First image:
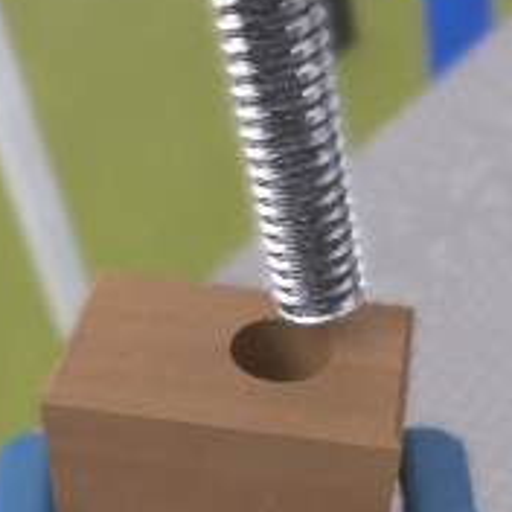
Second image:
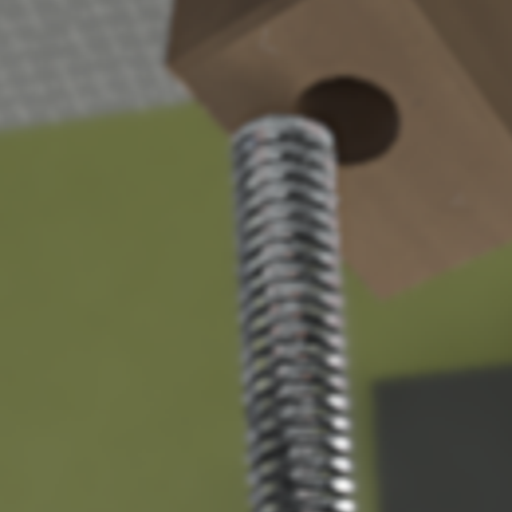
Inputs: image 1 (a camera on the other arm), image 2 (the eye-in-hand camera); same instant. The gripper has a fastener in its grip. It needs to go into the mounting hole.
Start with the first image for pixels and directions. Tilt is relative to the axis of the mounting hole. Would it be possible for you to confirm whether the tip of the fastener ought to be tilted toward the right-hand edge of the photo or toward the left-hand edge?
It ought to be tilted toward the left-hand edge.
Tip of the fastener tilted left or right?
Right
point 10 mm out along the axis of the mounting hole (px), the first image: [286, 248]
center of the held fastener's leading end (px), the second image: [281, 144]
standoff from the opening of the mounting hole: 2.5 mm
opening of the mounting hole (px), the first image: [280, 349]
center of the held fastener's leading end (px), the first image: [320, 301]
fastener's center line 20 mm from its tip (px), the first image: [278, 69]
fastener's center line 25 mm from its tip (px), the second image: [298, 453]
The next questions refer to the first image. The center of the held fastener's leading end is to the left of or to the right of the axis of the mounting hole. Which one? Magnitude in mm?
right, 3.1 mm
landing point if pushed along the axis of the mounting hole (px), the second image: [283, 120]
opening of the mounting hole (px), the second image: [345, 122]
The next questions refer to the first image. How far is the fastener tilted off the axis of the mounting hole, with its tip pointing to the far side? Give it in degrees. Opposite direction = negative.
-3
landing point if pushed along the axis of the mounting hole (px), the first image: [318, 325]
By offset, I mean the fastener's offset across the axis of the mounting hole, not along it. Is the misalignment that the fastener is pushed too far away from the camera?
Yes
